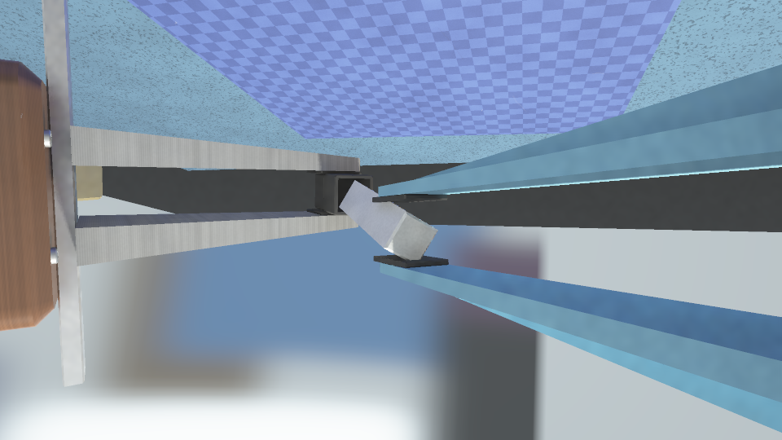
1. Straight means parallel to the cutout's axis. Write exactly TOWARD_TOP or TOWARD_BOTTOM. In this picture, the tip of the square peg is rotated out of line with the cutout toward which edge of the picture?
TOWARD_TOP

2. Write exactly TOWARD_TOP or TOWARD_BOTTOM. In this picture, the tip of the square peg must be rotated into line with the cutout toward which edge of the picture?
TOWARD_BOTTOM

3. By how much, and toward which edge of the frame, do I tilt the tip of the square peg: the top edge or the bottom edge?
8° toward the bottom edge

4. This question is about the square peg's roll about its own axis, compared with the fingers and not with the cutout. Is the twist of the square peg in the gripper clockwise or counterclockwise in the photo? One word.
clockwise

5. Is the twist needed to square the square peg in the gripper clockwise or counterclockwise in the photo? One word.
counterclockwise

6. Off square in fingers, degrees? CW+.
+29°

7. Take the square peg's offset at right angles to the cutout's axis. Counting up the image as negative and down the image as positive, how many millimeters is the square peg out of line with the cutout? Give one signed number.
+2 mm

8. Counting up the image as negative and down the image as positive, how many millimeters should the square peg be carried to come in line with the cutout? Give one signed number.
-2 mm

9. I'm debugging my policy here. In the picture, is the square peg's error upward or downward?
Downward

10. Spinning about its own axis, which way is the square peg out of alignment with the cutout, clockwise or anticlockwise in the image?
It's out clockwise.

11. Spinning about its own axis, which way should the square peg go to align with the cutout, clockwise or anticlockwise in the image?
It should go anticlockwise.

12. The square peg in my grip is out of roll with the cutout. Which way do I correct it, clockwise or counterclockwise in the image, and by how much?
Counterclockwise, by 28°.
